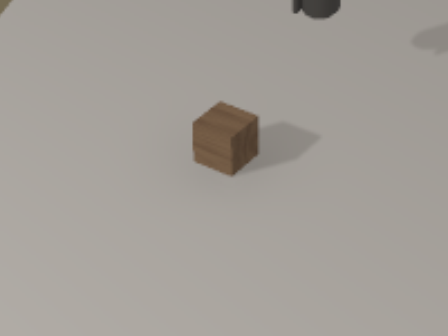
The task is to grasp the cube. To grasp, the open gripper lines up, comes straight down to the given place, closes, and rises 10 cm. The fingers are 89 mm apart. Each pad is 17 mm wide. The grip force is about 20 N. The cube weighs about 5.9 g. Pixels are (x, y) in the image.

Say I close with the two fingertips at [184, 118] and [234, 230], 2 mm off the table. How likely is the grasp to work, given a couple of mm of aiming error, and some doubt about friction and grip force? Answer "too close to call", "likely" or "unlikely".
unlikely
